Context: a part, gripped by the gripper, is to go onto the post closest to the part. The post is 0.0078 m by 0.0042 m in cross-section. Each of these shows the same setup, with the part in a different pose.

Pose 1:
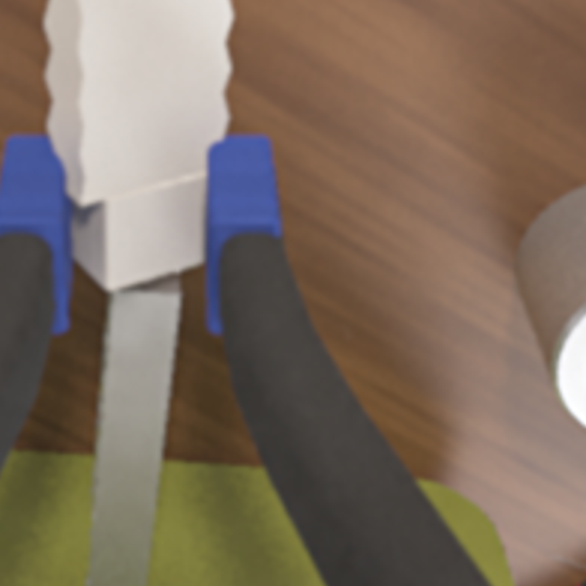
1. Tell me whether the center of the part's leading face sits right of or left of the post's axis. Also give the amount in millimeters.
1 mm left
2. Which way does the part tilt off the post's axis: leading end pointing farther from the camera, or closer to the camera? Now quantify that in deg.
3° closer
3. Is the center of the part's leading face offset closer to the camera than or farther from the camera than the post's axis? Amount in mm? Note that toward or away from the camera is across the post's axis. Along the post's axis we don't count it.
0 mm
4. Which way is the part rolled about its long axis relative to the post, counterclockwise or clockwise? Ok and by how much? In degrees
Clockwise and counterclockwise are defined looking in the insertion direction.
30° counterclockwise
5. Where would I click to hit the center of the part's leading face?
(138, 258)
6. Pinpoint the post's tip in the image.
(147, 282)

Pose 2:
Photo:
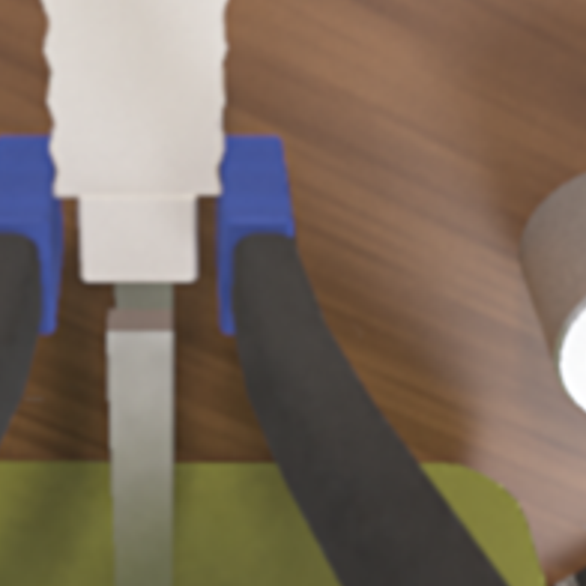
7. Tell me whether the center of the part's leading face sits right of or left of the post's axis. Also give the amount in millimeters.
0 mm
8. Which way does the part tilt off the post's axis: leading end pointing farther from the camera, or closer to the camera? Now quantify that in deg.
0°
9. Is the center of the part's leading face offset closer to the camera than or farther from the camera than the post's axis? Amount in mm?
0 mm
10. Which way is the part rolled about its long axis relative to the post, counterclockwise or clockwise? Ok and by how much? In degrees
0°
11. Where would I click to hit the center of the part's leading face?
(139, 257)
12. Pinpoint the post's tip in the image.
(140, 320)

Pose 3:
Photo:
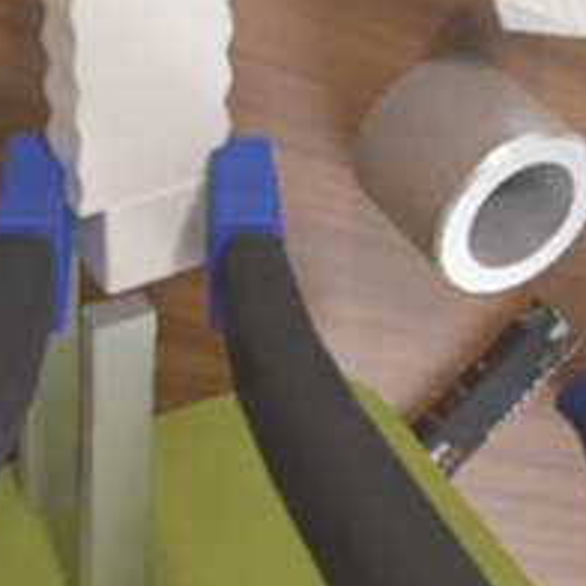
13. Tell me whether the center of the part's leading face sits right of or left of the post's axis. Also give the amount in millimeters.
2 mm right
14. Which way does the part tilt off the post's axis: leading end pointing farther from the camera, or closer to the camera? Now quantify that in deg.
2° closer
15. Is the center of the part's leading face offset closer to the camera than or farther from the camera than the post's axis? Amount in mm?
4 mm farther
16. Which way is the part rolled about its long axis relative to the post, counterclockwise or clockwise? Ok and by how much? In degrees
4° counterclockwise
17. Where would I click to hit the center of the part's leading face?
(140, 257)
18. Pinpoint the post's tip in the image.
(118, 310)

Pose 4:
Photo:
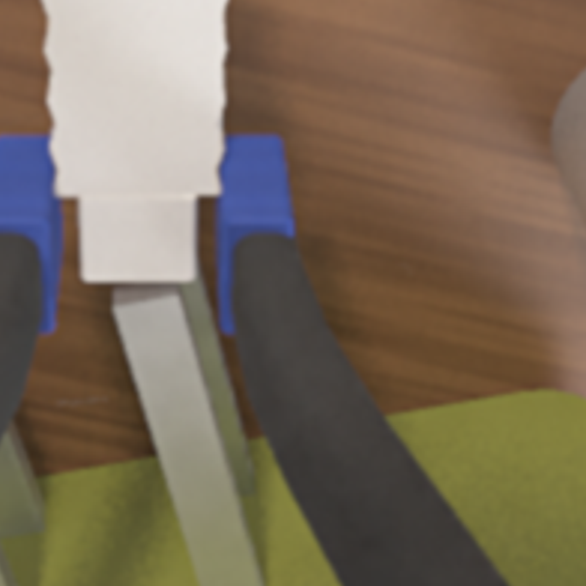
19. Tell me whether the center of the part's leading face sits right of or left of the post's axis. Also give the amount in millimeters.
0 mm
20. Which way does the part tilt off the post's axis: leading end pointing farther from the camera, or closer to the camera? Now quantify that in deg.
3° farther
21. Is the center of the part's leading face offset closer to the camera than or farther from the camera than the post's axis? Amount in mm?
2 mm farther
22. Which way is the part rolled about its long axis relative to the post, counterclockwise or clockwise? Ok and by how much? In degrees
1° clockwise
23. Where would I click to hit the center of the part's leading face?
(139, 257)
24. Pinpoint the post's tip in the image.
(145, 290)

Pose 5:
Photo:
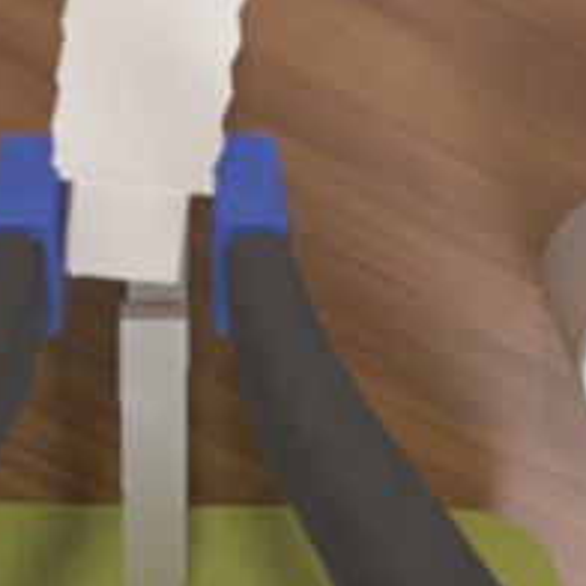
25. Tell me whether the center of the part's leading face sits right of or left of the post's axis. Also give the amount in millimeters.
4 mm left
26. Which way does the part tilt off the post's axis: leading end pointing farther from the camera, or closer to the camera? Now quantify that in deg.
0°
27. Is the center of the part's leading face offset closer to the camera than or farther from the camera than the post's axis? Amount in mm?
0 mm
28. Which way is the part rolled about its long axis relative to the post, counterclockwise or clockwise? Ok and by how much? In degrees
1° counterclockwise
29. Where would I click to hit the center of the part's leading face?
(121, 258)
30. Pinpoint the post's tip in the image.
(153, 310)
